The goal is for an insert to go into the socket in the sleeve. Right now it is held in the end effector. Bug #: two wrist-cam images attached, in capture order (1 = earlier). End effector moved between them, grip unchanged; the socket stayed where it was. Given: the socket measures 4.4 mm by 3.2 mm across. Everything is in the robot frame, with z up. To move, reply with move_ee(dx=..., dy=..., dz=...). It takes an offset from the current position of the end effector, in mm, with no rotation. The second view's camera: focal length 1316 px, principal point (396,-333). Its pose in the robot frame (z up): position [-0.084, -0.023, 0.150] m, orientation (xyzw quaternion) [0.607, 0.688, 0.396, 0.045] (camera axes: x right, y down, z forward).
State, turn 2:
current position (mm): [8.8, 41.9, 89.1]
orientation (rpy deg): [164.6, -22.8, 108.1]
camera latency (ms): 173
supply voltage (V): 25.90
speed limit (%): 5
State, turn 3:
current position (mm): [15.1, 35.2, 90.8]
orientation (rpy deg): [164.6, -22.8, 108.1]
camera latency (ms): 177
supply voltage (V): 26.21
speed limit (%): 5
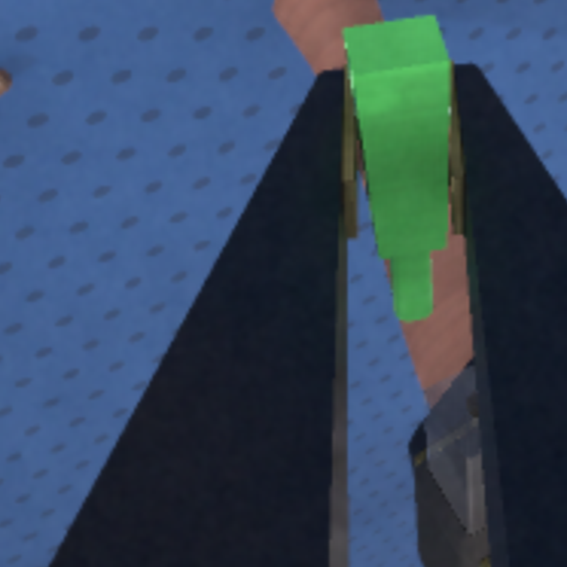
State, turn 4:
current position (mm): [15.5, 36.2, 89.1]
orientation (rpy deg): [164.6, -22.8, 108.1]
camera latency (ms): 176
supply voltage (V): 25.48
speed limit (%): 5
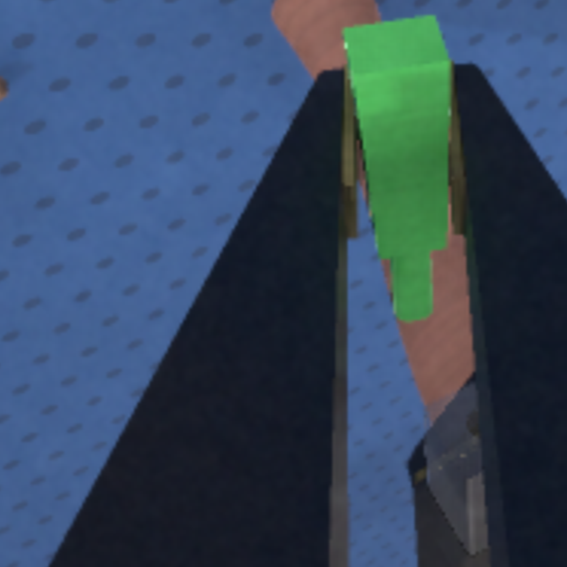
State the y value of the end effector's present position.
36.2
